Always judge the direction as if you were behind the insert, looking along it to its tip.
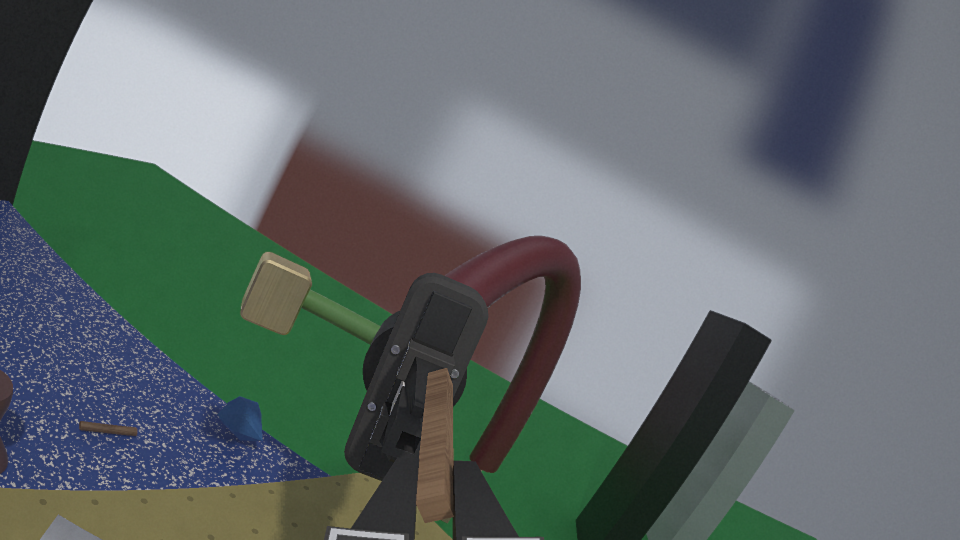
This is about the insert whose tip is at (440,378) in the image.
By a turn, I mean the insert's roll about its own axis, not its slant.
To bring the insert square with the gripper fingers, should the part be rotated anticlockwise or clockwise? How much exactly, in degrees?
Clockwise, 21°
